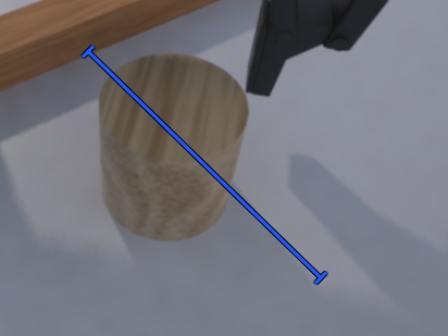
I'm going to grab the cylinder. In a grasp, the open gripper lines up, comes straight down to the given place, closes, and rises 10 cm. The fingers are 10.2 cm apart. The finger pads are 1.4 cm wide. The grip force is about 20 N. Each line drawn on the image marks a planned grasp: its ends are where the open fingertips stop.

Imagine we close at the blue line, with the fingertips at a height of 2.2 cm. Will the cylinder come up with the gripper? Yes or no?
Yes
